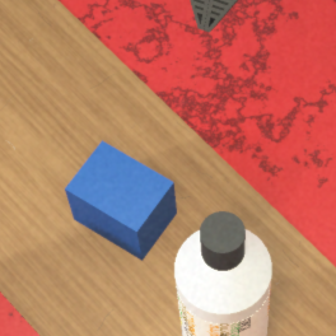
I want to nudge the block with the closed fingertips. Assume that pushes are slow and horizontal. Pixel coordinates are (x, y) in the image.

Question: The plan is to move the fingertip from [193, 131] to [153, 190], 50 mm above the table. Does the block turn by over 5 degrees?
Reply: Yes.
